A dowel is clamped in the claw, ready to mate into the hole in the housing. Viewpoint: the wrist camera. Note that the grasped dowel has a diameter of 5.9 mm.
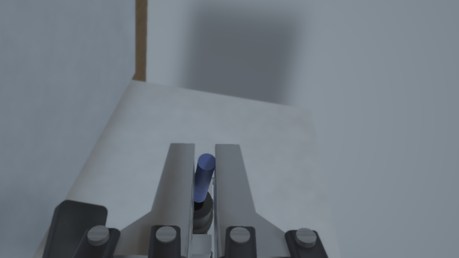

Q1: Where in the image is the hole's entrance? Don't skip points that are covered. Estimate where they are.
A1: (195, 202)
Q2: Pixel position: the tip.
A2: (198, 195)
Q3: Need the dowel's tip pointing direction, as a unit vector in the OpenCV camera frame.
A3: [-0.13, 0.52, 0.84]
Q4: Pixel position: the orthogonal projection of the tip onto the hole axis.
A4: (196, 192)
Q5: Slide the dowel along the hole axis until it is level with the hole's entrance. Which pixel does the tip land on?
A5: (197, 204)
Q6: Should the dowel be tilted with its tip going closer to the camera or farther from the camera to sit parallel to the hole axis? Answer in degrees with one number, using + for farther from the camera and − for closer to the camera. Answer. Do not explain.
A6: 0
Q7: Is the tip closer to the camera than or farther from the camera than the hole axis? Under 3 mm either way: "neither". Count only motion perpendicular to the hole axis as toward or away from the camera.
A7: neither
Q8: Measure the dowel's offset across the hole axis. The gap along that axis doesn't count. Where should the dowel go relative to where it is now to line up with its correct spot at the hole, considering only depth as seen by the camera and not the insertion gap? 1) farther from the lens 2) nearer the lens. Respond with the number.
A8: 1
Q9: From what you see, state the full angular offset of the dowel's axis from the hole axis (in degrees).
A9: 3
